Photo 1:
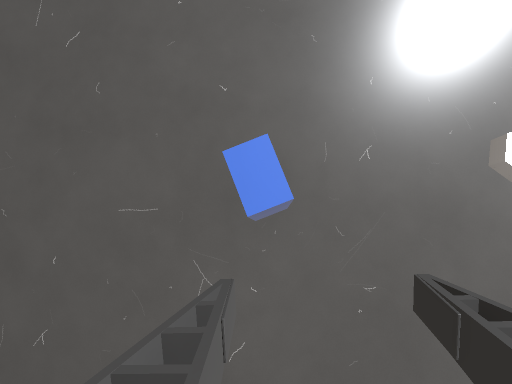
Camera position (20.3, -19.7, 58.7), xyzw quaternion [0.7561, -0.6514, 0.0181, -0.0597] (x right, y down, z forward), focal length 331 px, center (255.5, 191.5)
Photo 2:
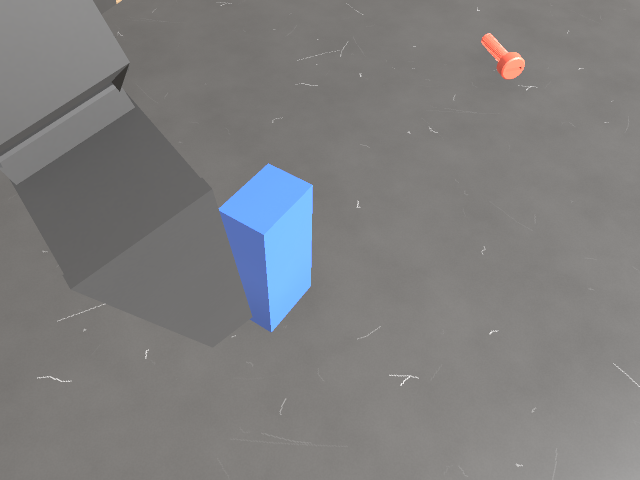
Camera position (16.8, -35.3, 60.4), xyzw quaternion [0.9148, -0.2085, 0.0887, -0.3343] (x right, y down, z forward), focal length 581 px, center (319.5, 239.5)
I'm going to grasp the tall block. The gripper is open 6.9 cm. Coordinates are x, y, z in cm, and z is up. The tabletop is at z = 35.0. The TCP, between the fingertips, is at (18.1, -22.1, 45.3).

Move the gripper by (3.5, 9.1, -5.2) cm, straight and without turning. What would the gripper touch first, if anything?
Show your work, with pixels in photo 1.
Path of the gripper's tip: (323, 294) to (159, 189)
Height above the table: 10.3 cm to 5.1 cm
After 6.7 cm, a finger hits the tall block at (277, 204).
Answer: The tall block

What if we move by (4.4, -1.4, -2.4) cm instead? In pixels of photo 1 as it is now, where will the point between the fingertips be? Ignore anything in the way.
(357, 194)

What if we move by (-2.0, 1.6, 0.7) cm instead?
(276, 346)

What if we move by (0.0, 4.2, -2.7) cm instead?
(228, 269)
